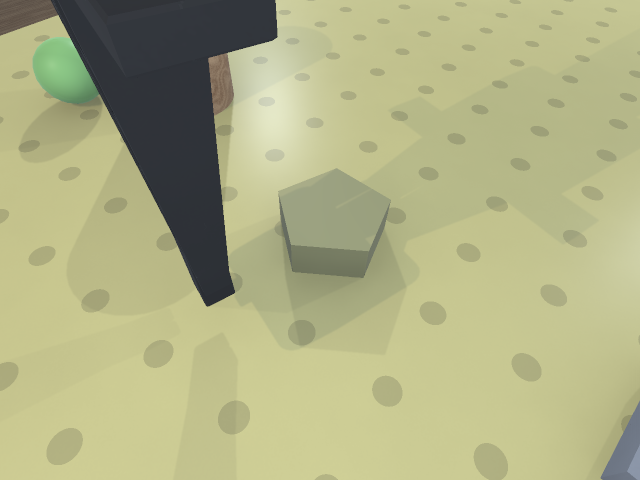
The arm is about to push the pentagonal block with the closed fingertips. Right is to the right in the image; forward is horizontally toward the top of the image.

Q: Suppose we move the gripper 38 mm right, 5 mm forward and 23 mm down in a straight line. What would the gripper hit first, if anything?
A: The table
